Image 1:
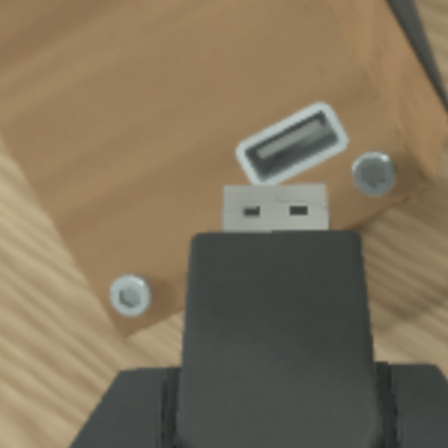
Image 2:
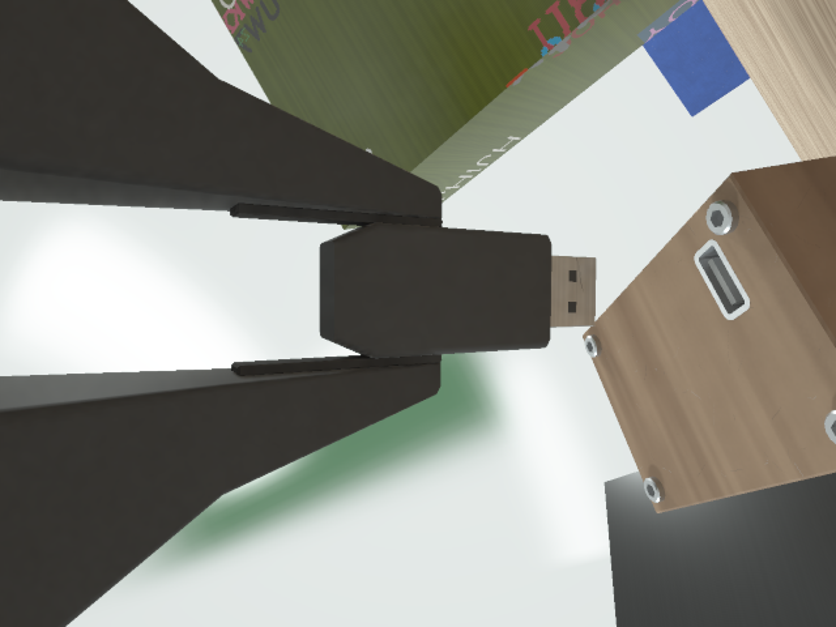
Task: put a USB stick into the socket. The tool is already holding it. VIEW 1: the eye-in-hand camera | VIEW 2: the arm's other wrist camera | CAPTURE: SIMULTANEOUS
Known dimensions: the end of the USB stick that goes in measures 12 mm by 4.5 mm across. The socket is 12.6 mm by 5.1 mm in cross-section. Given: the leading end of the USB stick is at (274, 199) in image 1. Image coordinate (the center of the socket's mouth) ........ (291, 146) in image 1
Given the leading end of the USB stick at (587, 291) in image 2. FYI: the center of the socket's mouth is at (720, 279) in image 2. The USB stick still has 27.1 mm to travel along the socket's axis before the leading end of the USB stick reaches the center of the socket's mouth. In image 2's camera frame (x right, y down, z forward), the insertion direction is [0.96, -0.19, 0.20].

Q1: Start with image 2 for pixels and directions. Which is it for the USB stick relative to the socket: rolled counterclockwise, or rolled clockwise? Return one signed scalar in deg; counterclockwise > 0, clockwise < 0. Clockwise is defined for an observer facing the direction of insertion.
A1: -30

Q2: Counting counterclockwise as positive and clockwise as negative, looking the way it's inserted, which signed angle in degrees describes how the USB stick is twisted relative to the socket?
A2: -30°

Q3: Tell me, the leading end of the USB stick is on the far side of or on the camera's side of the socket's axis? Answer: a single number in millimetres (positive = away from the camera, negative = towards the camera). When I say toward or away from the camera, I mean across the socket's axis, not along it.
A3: 0

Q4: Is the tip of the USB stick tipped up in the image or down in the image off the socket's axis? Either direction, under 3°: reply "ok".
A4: down

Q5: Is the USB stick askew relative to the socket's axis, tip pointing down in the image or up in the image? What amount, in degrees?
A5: 8° down

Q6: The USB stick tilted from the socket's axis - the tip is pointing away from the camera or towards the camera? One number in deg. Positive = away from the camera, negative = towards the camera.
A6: 18

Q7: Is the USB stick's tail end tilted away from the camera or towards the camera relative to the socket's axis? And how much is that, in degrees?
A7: 18° towards

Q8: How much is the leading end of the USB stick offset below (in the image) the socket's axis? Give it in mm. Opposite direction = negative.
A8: -3

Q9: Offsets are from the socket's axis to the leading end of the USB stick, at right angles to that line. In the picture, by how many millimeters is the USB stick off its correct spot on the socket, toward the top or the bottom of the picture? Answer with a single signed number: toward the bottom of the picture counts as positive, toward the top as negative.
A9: -3 mm
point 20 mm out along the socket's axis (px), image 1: (263, 187)
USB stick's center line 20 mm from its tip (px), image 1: (276, 305)
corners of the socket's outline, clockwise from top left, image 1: (242, 150), (322, 109), (340, 142), (261, 183)
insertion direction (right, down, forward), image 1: [0.18, -0.25, 0.95]
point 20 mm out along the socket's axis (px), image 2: (626, 299)
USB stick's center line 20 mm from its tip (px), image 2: (496, 291)
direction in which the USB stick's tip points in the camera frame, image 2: [0.88, -0.02, 0.48]
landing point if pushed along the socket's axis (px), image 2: (716, 265)
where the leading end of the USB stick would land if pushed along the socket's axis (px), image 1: (311, 142)
